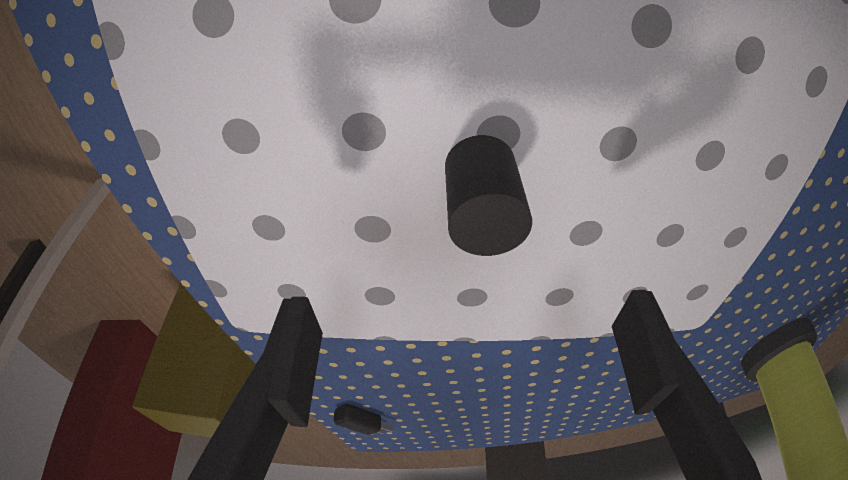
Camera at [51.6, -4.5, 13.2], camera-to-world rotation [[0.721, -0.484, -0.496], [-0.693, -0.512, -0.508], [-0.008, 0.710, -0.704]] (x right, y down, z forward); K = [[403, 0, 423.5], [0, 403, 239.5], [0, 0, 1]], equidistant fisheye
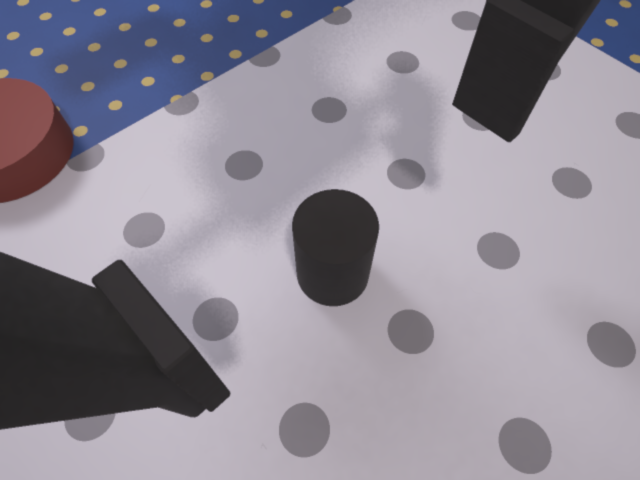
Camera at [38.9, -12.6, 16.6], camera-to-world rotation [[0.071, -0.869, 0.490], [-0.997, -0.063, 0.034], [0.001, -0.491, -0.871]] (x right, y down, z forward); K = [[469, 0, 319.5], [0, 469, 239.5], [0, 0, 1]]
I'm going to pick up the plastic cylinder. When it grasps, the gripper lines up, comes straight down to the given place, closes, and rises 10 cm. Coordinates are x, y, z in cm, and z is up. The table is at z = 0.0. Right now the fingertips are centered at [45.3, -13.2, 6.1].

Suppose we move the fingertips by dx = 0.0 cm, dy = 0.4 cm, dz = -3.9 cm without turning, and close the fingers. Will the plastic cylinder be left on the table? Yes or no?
No

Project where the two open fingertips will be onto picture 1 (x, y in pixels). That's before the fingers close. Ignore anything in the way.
[327, 227] and [588, 224]

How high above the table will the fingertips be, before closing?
2.2 cm
